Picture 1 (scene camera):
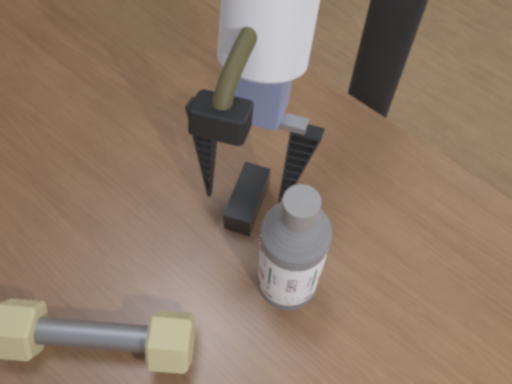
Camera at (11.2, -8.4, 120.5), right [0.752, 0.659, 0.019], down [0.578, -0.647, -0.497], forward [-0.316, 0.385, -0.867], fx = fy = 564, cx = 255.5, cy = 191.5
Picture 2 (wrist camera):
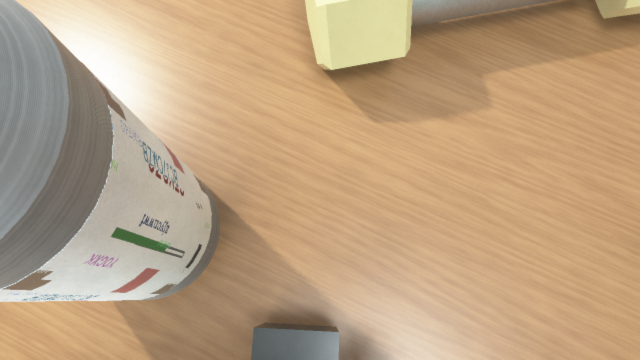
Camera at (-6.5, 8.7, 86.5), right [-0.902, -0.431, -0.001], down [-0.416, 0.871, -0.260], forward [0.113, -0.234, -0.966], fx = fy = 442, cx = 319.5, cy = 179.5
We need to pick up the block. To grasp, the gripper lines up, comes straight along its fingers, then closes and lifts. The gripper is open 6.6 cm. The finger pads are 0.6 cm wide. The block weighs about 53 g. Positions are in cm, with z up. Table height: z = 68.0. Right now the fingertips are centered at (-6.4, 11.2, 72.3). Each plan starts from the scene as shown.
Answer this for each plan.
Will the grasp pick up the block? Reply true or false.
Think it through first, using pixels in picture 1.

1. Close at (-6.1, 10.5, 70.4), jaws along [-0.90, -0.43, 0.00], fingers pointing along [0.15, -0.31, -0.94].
Open fingertips: (209, 210) and (273, 227)
Their height above the table: 2.4 cm
Way in: clear.
The fingers overlap it by 0.9 cm from their tips.
Width at the pads: 2.7 cm
Once gripped, the pads press on it head-on.
Weight: about 53 g
Center of mass: (247, 198)
The pads can hold that.
Answer: true

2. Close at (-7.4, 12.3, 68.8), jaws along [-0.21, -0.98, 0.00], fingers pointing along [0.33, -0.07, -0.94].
Open fingertips: (217, 223) and (268, 191)
Their height above the table: 0.8 cm
Way in: a finger hits the block at (262, 172).
Answer: false

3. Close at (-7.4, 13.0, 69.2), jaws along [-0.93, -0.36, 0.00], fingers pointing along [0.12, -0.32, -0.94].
Open fingertips: (217, 191) and (277, 210)
Their height above the table: 1.2 cm
Way in: clear.
The fingers overlap it by 2.1 cm from their tips.
Width at the pads: 2.8 cm
Once gripped, the pads press on it head-on.
Weight: about 53 g
Center of mass: (247, 198)
The pads can hold that.
Answer: true

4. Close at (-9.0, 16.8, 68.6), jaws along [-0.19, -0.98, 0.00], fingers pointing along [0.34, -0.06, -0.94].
Open fingertips: (235, 187) and (283, 156)
Their height above the table: 0.6 cm
Way in: clear.
The fingers overlap it by 2.6 cm from their tips.
They only catch its edge, so the first finger pushes it aside.
Answer: false

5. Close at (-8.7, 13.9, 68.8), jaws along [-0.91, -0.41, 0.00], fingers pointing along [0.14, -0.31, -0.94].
Open fingertips: (214, 181) and (273, 198)
Their height above the table: 0.8 cm
Way in: clear.
The fingers overlap it by 2.6 cm from their tips.
Width at the pads: 2.9 cm
Once gripped, the pads press on it about 5° from head-on.
Weight: about 53 g
Center of mass: (247, 198)
The pads can hold that.
Answer: true

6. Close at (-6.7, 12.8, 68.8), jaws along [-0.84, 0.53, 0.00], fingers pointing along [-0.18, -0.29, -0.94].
Open fingertips: (242, 181) and (260, 235)
Their height above the table: 0.8 cm
Way in: a finger hits the block at (253, 167).
Answer: false
